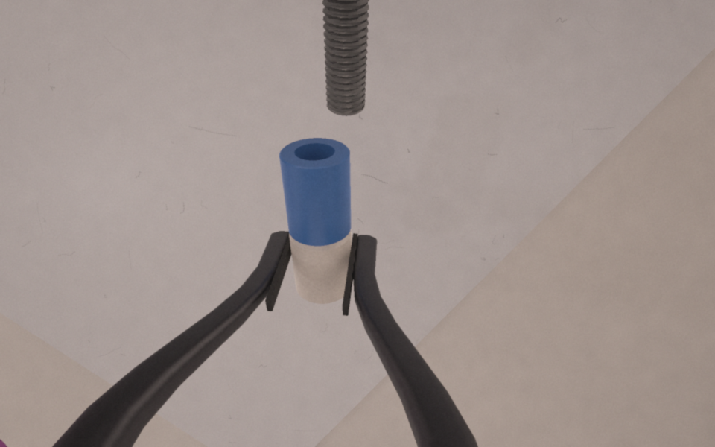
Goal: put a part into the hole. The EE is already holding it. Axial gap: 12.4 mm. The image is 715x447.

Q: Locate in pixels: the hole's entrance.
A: [314, 151]
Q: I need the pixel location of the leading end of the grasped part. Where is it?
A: [345, 106]
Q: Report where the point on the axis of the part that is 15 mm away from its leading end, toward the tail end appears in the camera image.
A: [345, 47]
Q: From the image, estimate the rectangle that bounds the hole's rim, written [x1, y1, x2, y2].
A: [294, 143, 335, 160]
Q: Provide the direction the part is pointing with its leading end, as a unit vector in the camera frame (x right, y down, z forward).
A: [-0.03, 0.67, 0.74]
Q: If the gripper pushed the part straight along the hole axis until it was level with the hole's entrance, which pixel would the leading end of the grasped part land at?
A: [346, 151]
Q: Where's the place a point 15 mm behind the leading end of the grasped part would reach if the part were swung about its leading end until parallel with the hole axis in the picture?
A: [344, 42]
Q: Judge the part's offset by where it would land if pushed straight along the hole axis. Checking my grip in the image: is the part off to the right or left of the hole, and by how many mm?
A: Right, 8.7 mm
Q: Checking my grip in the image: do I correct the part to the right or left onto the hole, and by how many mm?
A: Left, 8.7 mm
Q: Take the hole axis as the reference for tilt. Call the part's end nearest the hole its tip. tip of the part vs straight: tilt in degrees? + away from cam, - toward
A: +12.9°
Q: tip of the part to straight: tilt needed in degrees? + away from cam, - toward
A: -12.9°
